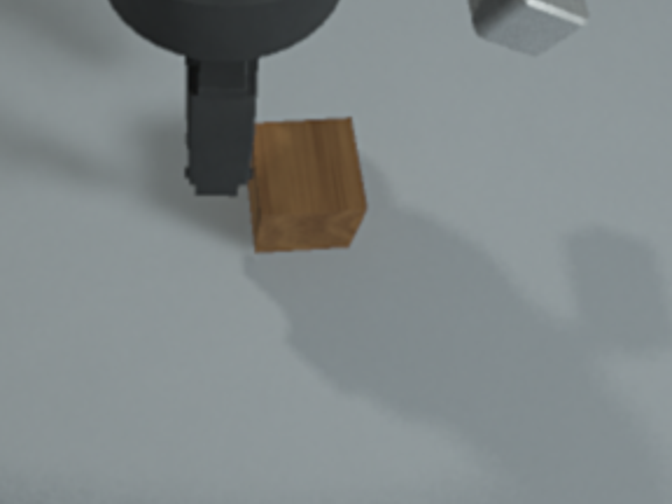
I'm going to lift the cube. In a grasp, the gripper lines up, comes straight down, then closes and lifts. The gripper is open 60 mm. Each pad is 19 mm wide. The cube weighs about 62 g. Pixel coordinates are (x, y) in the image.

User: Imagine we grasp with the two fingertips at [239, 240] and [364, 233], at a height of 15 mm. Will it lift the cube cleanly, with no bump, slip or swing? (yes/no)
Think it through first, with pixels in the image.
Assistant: Way in: clear.
The fingers overlap it by 32 mm from their tips.
Width at the pads: 46 mm
Once gripped, the pads press on it head-on.
Weight: about 62 g
Center of mass: [301, 187], 21 mm horizontally from the middle of where it's gripped
The pads can hold that.
Answer: yes
